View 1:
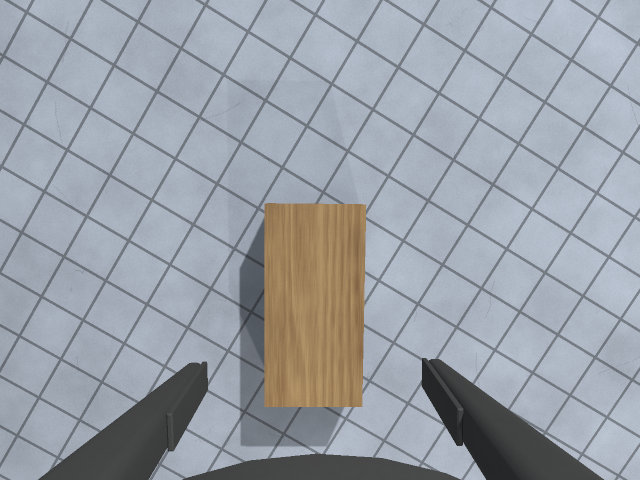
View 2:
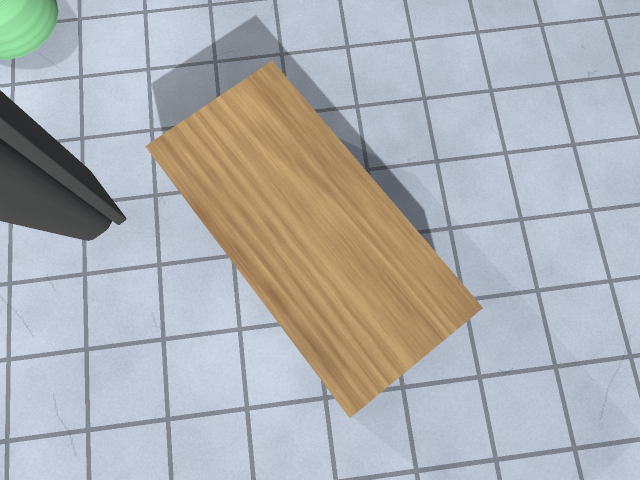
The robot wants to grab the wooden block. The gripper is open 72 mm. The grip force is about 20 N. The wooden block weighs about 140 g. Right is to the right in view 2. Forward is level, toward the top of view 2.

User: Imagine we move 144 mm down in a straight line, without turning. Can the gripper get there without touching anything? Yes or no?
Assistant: No
